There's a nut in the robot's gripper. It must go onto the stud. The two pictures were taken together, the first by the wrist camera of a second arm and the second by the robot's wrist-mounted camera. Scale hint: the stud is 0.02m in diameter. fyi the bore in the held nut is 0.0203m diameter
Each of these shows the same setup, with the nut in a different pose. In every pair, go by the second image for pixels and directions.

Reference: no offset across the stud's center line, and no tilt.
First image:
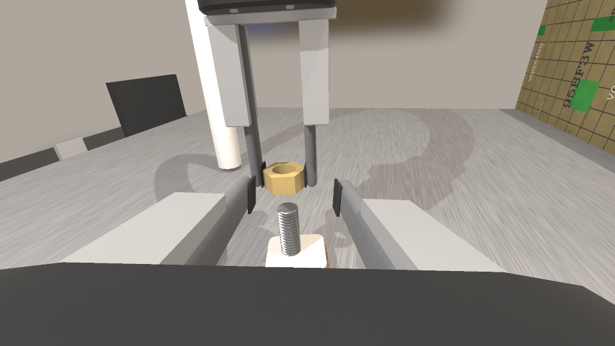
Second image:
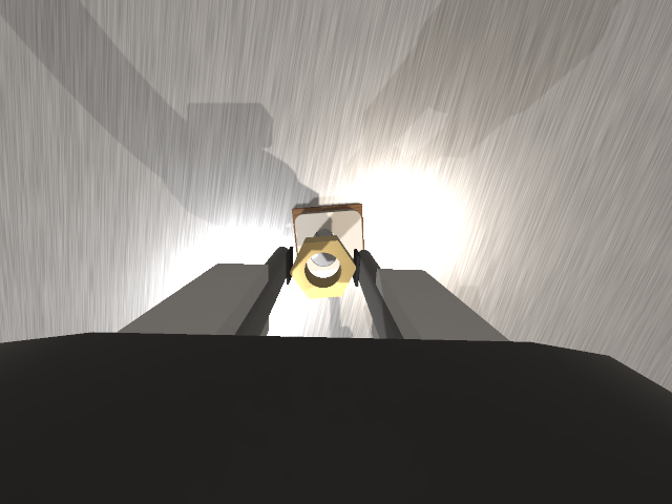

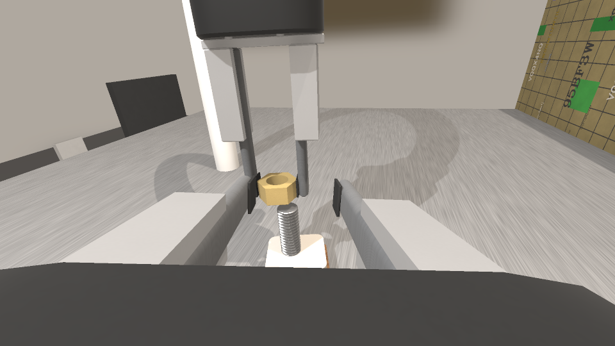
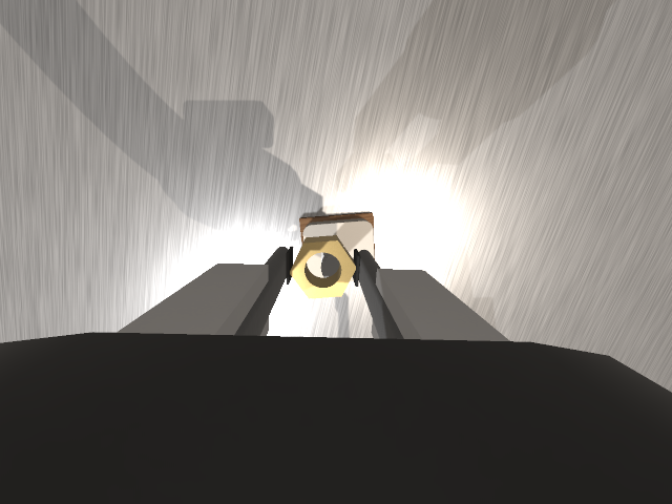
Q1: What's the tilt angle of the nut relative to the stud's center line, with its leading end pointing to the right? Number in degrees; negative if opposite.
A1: 0

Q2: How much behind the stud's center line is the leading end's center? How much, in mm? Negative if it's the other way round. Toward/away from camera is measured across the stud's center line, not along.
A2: -7.6

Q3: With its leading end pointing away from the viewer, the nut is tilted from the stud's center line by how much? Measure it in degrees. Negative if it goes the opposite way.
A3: 0

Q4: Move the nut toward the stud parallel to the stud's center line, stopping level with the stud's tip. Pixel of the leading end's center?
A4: (323, 258)

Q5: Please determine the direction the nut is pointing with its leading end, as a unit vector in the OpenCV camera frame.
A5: [-0.04, -0.23, 0.97]
